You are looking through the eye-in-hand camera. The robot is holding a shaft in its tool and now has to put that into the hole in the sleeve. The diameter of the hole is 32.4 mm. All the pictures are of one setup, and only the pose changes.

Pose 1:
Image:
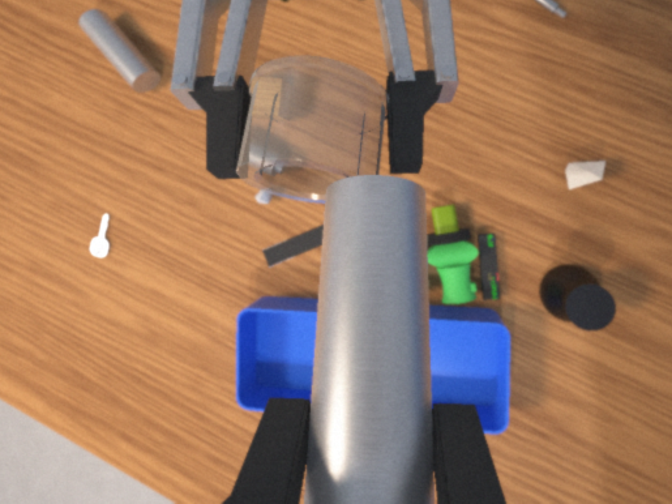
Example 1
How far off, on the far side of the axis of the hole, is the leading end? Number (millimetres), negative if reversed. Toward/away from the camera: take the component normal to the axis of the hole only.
-11.5

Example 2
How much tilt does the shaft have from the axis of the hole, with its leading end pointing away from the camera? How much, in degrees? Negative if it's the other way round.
4.6

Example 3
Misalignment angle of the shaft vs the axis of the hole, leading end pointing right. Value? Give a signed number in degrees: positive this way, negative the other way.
-3.6

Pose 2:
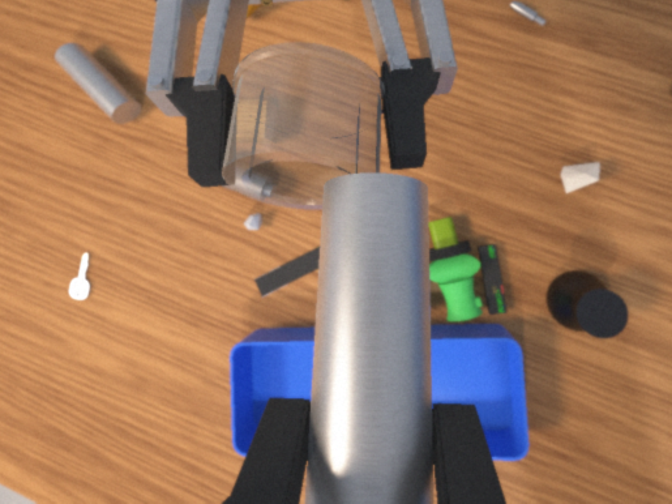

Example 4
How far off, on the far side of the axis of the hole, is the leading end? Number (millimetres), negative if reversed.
-4.9

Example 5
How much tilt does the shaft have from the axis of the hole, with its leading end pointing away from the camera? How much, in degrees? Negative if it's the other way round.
-5.0

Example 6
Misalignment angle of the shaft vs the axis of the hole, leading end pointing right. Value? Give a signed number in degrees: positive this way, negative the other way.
-0.6

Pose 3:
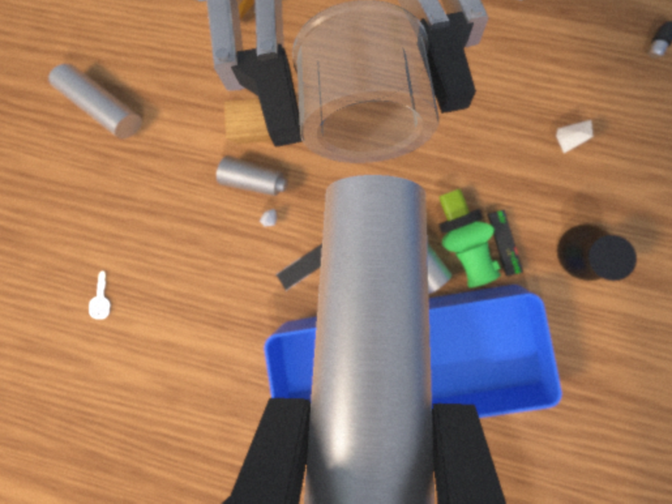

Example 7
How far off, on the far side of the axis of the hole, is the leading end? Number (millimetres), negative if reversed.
-2.8

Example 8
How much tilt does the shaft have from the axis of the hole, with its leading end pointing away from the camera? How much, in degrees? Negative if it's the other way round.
-0.3

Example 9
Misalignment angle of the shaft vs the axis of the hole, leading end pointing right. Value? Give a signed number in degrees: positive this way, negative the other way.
7.4

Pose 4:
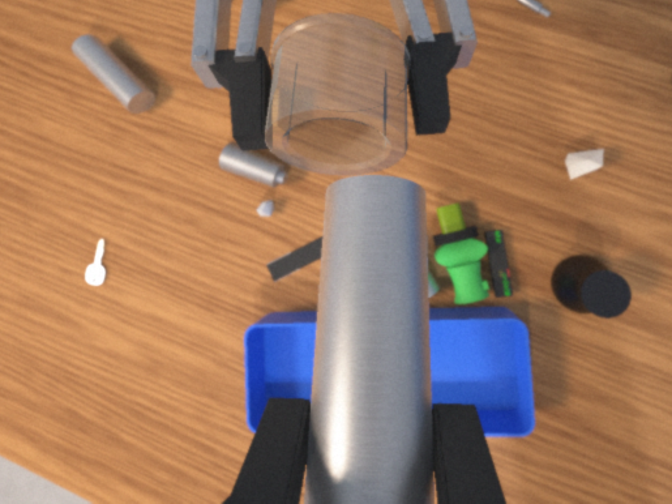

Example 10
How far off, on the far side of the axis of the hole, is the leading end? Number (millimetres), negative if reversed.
-3.2

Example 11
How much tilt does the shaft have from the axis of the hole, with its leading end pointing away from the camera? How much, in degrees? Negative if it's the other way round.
0.0

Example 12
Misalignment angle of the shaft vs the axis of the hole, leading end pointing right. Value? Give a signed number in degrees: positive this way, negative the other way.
0.0
